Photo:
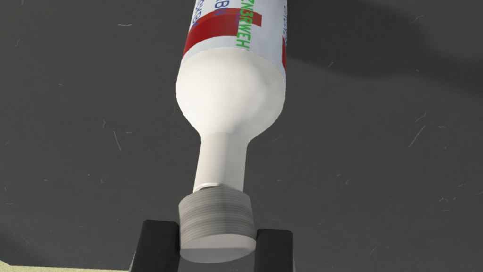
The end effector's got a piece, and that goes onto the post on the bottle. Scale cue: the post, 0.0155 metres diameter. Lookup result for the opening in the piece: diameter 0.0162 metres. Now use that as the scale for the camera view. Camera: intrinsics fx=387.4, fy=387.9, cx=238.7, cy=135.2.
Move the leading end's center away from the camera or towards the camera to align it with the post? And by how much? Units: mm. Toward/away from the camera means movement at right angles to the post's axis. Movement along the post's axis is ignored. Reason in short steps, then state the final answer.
Leading end at (214, 204), post at (217, 195)
Gap along the axis ≈ 5.9 mm
Pushed straight on, it lands at (217, 186)
Its miss has a component of 8.9 px towards the camera
Scale that way ≈ 1.51 px/mm
Offset = 8.9 / 1.51 = 5.9 mm
Answer: away, 5.9 mm
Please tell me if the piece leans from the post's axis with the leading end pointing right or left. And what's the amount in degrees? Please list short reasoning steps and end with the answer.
Leading end at (214, 204)
10 mm back along its center line: (217, 237)
If it were straight, that would be at (210, 237)
The difference has a component of 7.2 px right
At about 3.61 px/mm, that's 7.2 / 3.61 = 2.0 mm
Its rear end leans asin(2.0 / 10) = 12° that way, so its leading end points left
Answer: left, 12 degrees
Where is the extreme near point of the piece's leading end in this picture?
(216, 186)
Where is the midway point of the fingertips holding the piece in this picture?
(218, 235)
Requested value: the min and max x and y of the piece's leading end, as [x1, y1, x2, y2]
[178, 186, 250, 220]
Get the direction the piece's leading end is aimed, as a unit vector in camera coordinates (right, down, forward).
[-0.12, -0.80, 0.59]
